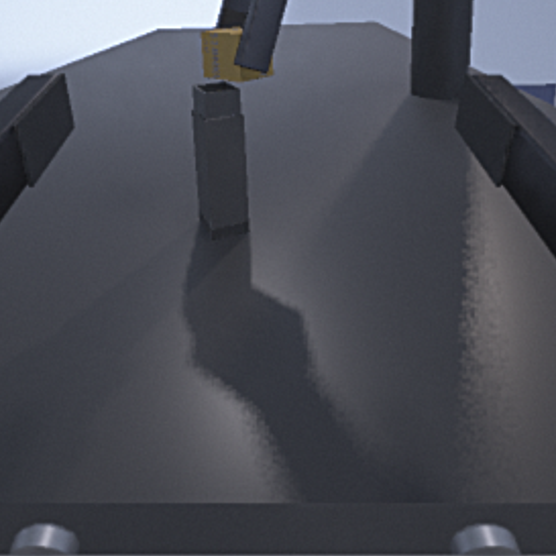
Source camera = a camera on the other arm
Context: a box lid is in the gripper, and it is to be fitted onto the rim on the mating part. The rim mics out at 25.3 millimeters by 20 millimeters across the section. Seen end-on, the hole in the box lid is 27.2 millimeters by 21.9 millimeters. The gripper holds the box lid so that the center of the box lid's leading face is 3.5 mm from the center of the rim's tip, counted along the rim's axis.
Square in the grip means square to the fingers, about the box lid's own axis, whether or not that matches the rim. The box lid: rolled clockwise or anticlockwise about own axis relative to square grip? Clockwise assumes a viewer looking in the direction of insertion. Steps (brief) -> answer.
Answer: Across its leading end, its midline runs from (221, 80) to (254, 73)
Square in the fingers, that would run from (216, 78) to (259, 74)
So it's rolled about 24° anticlockwise
So: anticlockwise

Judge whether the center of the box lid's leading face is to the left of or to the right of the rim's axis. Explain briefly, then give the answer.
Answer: Leading end at (238, 76), rim at (215, 86)
Gap along the axis ≈ 3.5 mm
Pushed straight on, it lands at (238, 82)
Its miss has a component of 23.5 px to the right
Scale that way ≈ 1.78 px/mm
Offset = 23.5 / 1.78 = 13.2 mm
So: right

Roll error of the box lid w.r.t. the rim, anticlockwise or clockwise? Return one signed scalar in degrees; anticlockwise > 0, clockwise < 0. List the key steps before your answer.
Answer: Across its leading end, its midline runs from (221, 80) to (254, 73)
Matched to the rim, that would run from (216, 78) to (259, 74)
So it's rolled about 24° anticlockwise
So: 24

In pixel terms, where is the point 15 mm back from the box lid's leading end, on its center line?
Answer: (237, 50)

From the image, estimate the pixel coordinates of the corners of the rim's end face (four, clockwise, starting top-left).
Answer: (192, 84), (225, 81), (240, 89), (204, 93)

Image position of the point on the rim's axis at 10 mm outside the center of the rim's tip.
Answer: (214, 69)

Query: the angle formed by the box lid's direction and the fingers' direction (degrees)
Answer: 19

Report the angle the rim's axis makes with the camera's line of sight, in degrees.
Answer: 78

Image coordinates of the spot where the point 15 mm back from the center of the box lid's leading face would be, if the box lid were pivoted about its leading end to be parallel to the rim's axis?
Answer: (237, 50)

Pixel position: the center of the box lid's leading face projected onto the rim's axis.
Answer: (215, 80)
